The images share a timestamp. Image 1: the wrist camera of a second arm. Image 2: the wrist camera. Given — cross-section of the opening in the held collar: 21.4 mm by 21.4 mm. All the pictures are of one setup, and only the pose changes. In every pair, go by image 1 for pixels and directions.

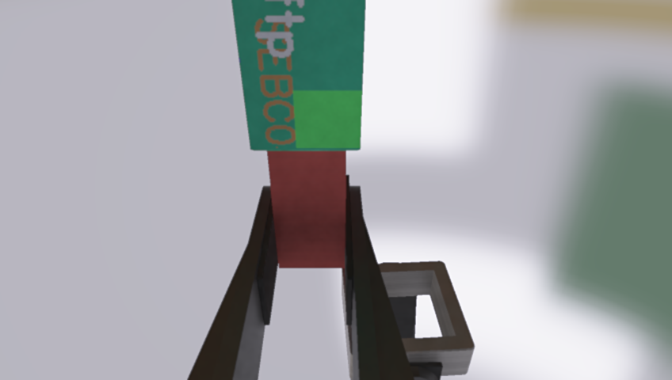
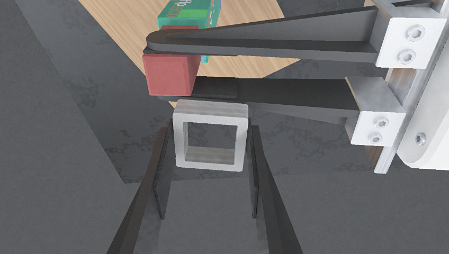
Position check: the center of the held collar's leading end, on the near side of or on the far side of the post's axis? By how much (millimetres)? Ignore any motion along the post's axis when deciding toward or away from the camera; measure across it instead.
near side, 16 mm
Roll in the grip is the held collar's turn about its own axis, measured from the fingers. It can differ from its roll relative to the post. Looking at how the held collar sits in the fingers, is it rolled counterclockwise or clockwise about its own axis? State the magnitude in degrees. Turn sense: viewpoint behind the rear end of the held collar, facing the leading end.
clockwise, 3°
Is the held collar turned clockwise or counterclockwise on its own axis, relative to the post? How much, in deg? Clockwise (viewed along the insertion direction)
clockwise, 3°
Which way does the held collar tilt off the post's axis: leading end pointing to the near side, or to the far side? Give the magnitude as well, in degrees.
0°
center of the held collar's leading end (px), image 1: (402, 302)

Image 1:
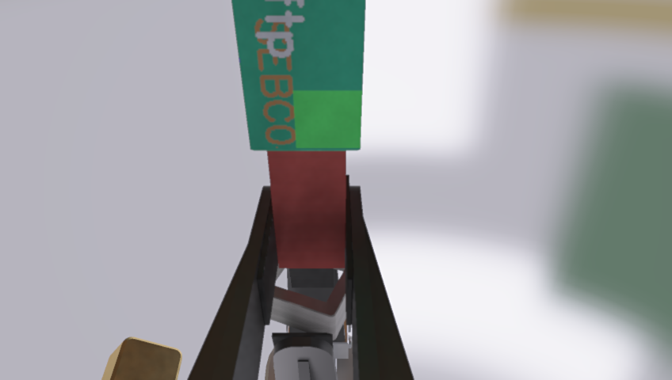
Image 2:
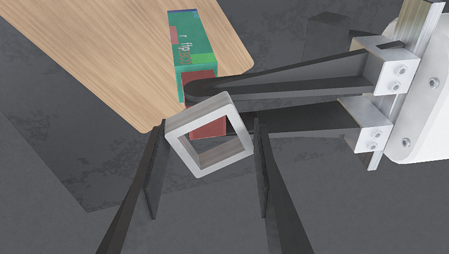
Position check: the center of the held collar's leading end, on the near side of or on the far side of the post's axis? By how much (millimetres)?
0 mm
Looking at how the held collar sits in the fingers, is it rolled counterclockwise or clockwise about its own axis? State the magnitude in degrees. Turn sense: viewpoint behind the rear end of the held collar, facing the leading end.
counterclockwise, 23°
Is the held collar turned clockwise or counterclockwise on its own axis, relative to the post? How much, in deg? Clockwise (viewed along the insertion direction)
counterclockwise, 23°
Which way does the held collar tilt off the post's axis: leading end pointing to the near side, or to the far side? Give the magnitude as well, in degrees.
0°
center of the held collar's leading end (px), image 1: (307, 264)

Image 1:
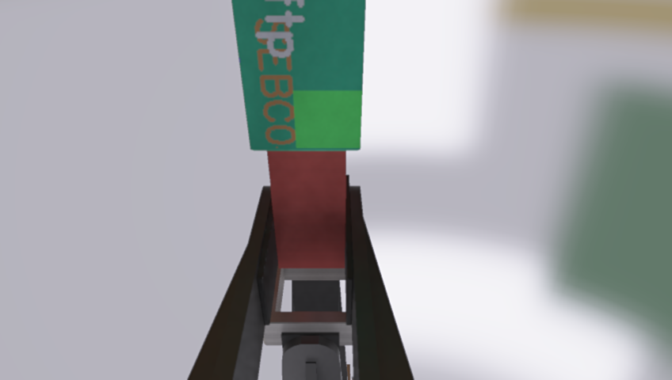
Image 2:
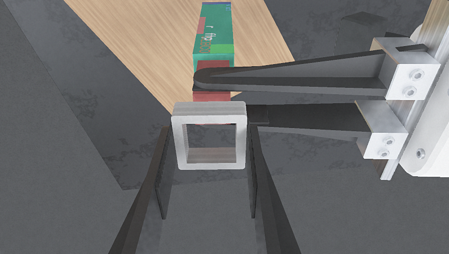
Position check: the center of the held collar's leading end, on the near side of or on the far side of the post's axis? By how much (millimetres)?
0 mm
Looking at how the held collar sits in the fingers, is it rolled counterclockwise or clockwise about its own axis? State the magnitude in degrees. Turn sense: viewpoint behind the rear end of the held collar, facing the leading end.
0°
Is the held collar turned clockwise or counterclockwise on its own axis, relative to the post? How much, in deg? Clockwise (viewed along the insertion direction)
0°
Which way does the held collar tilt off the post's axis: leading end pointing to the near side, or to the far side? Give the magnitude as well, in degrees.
0°
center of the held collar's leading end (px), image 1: (314, 283)

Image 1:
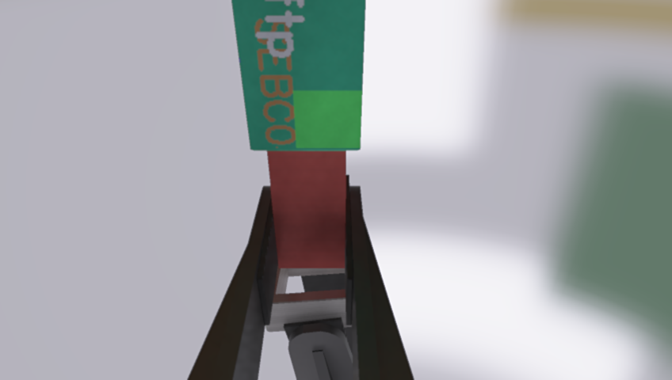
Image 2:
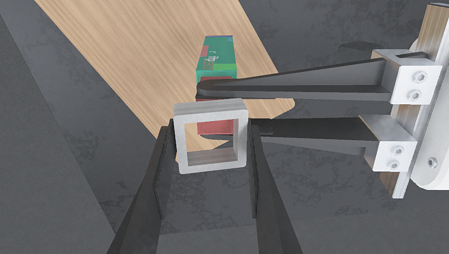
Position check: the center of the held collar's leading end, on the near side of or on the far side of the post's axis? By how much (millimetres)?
far side, 2 mm
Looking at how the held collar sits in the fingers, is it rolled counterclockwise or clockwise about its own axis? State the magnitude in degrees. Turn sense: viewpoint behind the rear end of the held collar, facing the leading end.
0°
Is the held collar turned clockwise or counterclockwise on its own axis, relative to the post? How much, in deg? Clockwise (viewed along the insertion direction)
0°
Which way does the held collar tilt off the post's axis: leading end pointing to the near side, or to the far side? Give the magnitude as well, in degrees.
far side, 10°
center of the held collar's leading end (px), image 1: (315, 268)

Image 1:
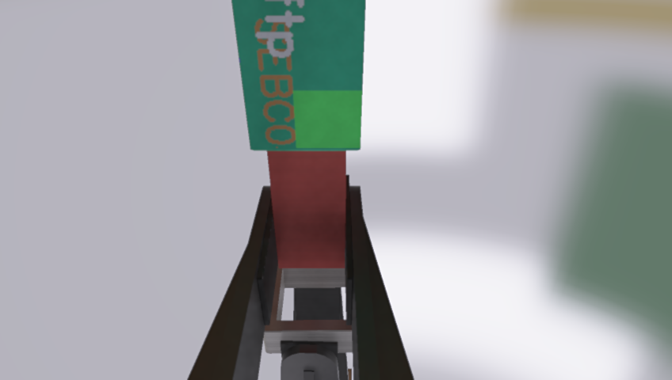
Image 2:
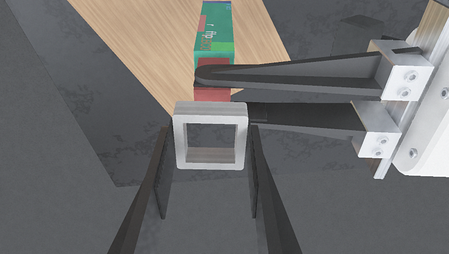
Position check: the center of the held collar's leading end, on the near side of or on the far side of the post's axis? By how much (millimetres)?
0 mm
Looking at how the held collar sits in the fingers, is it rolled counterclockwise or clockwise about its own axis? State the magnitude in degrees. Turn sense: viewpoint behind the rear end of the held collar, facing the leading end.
clockwise, 2°
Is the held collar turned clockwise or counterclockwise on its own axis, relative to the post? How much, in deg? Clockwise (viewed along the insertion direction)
clockwise, 1°
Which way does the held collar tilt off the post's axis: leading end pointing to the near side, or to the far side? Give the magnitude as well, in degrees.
0°
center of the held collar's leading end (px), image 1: (314, 291)
